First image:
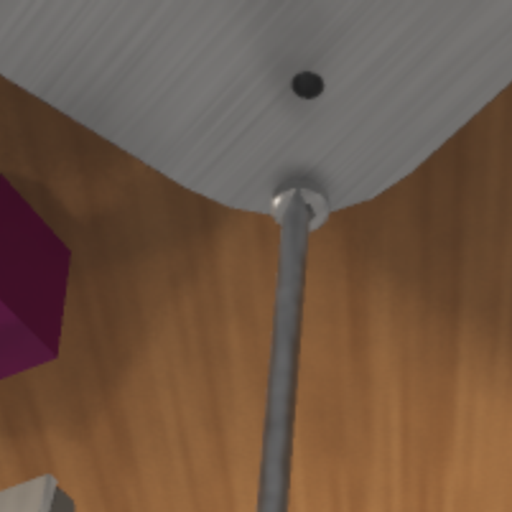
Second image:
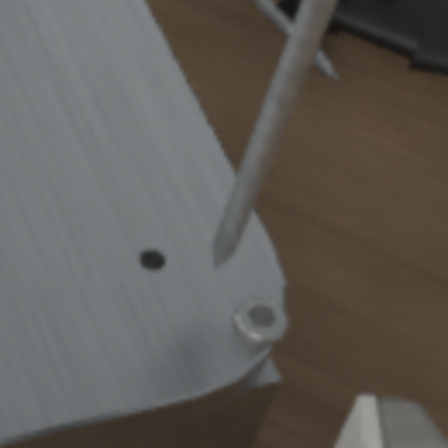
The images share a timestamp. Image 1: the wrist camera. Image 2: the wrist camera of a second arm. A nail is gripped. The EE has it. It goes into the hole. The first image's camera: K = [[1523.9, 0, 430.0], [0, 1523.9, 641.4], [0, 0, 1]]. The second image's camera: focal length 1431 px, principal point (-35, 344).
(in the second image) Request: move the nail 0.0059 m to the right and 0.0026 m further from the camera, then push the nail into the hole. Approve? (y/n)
No. That move goes the wrong way. Tilt the nail's rear end 3° further from the camera, pivoting on its tip. Move the nail 0.0059 m to the left and 0.0026 m further from the camera. Then guide it straight in.
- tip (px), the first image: (298, 188)
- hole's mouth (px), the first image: (308, 85)
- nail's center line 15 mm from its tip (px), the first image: (286, 331)
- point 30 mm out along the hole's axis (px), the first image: (303, 371)
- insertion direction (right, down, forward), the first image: [-0.03, -0.85, 0.53]
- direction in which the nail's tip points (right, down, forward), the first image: [0.02, -0.87, 0.49]
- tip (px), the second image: (216, 267)
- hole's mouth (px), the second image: (152, 260)
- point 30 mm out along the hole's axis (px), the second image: (212, 28)
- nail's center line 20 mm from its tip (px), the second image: (269, 130)
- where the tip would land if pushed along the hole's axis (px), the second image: (206, 297)
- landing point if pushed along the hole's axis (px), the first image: (299, 149)
